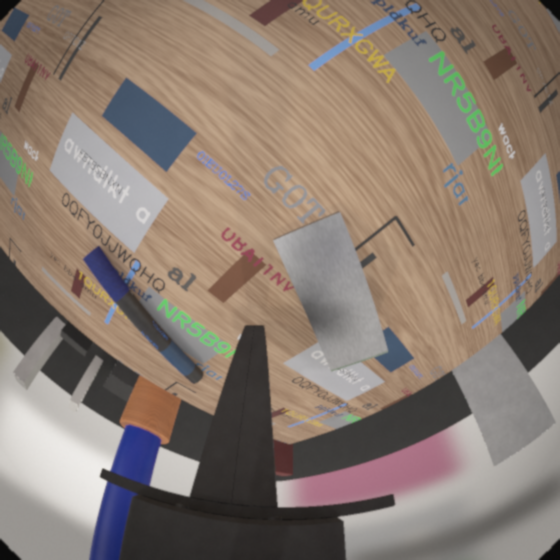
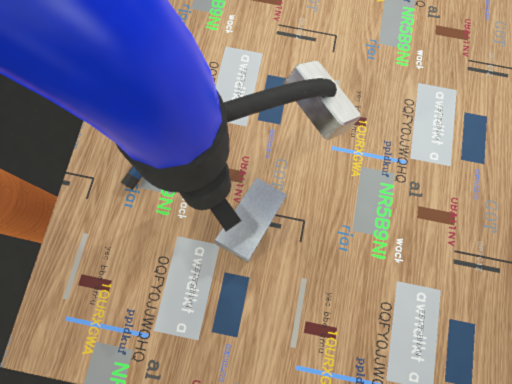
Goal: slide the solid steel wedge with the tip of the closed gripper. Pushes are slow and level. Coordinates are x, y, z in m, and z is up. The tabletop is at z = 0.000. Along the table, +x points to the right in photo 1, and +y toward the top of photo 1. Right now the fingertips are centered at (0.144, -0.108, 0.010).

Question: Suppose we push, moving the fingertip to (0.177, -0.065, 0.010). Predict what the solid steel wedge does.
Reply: It slides, and turns clockwise by about 20° (seen from above).
